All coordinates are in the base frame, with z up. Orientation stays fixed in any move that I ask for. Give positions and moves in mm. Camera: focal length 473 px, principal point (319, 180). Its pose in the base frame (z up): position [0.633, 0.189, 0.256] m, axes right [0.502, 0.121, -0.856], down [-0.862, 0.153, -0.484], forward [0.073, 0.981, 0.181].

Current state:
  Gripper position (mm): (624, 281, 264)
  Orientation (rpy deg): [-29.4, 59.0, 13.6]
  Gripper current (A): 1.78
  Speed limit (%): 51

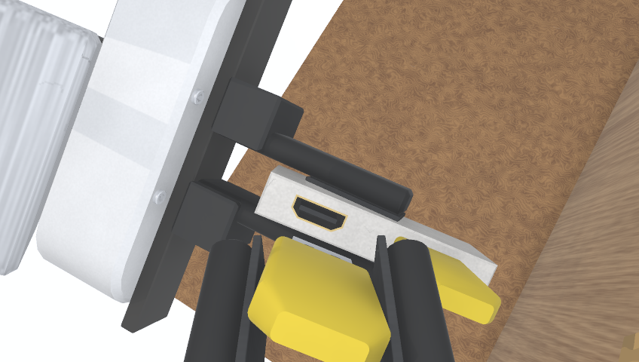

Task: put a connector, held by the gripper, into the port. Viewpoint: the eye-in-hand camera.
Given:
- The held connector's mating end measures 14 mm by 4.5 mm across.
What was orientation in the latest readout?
[-29.4, 59.0, 13.6]

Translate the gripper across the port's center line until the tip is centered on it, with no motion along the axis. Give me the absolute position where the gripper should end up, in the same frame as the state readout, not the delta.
(628, 280, 266)

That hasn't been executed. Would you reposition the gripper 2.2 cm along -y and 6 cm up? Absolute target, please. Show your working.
Now at (624, 281, 264)
Move by (0, -22, 60)
x: 624 + 0 = 624
y: 281 - 22 = 259
z: 264 + 60 = 324
So: (624, 259, 324)
